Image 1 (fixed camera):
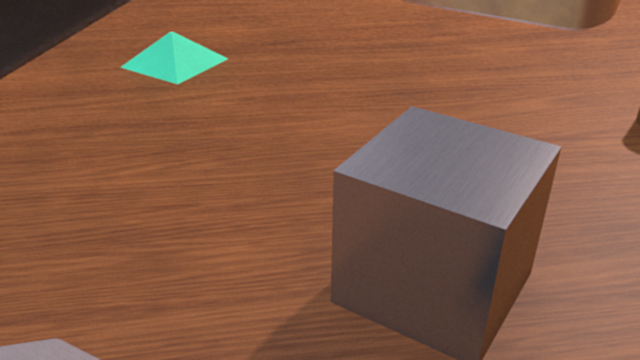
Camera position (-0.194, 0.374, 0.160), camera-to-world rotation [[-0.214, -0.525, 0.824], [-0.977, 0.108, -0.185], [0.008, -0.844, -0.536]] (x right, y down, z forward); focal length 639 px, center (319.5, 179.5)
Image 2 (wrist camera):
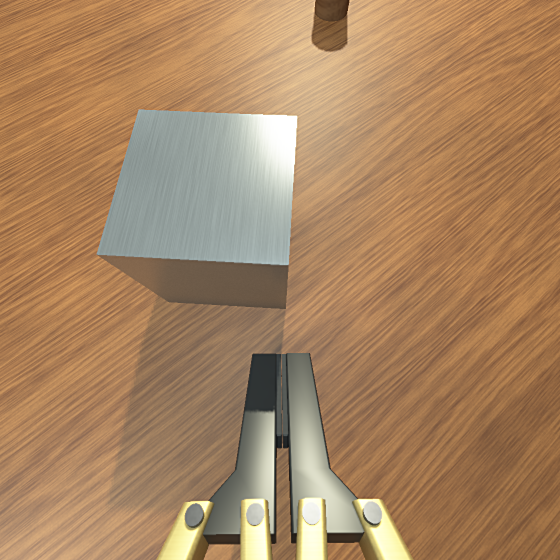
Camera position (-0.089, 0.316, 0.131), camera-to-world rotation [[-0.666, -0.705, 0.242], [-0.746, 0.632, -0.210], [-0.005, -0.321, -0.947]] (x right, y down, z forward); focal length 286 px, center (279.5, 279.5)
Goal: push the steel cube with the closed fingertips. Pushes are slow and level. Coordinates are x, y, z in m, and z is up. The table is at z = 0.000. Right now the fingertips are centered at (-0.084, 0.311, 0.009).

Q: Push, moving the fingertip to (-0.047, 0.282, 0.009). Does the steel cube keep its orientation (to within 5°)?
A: No
